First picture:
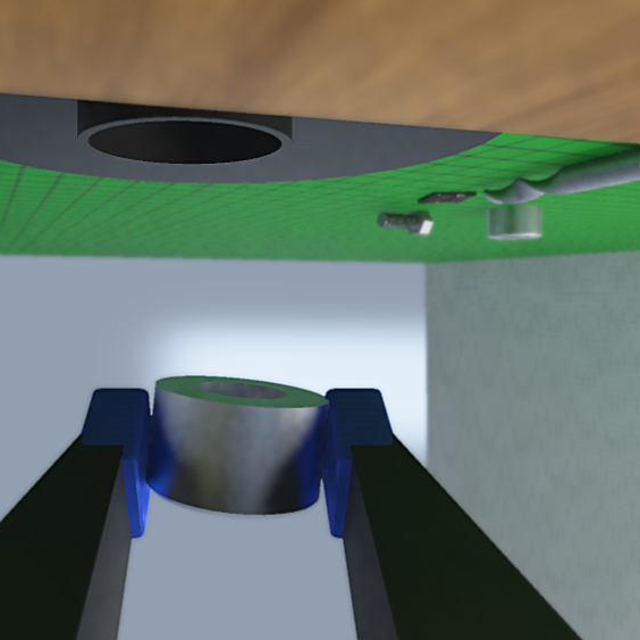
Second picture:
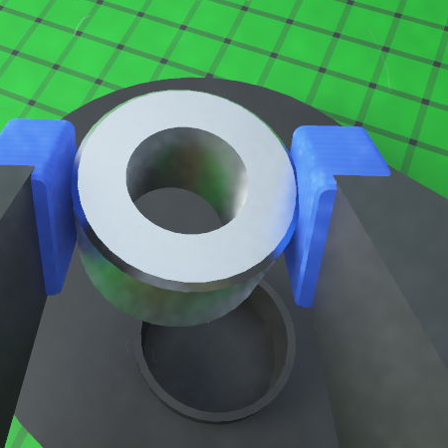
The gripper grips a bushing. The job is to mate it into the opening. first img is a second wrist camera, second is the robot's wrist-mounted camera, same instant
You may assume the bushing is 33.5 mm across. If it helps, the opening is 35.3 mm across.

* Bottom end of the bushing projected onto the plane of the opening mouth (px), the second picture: (171, 307)
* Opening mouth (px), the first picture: (186, 145)
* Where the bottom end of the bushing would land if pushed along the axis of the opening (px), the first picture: (242, 153)
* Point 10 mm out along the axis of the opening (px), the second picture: (216, 325)
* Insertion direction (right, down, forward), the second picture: [0.06, 0.45, 0.89]
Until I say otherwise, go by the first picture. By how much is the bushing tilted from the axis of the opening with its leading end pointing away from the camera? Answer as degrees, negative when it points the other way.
-1
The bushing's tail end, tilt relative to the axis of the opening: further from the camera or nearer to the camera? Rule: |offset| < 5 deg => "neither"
neither
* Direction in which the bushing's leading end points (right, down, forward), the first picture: [0.10, -0.99, 0.02]
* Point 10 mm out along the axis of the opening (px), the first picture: (186, 199)
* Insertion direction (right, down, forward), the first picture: [0.00, -1.00, 0.02]
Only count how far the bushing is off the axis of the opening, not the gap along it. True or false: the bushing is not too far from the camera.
False
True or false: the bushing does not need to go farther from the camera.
True
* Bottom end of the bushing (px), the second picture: (173, 232)
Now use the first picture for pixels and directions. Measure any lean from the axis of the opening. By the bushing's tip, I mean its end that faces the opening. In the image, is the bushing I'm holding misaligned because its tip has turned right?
Yes
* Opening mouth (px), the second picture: (213, 335)
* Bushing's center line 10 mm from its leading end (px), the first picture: (236, 441)
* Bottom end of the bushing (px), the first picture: (242, 389)
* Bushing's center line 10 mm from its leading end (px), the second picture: (179, 206)
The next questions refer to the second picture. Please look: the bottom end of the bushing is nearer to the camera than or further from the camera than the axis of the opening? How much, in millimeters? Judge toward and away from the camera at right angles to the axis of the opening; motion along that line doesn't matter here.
Further, 5.3 mm
